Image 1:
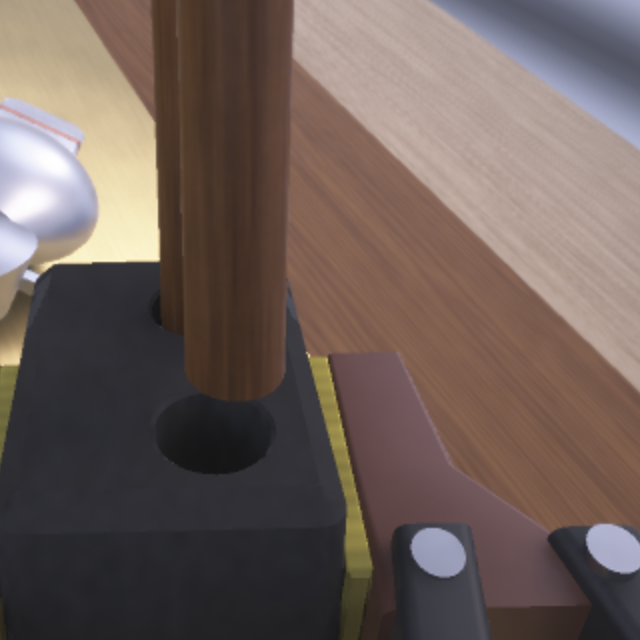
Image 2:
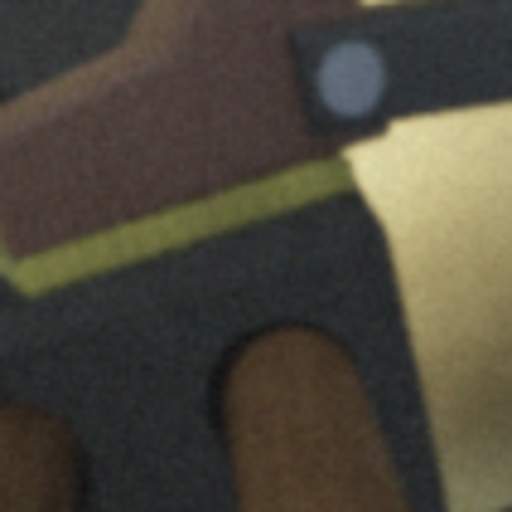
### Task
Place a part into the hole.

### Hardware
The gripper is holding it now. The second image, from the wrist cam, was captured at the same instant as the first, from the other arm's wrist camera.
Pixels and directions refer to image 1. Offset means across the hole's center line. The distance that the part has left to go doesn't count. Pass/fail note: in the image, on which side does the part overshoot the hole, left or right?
Right
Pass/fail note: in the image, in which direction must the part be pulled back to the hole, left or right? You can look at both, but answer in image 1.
Left
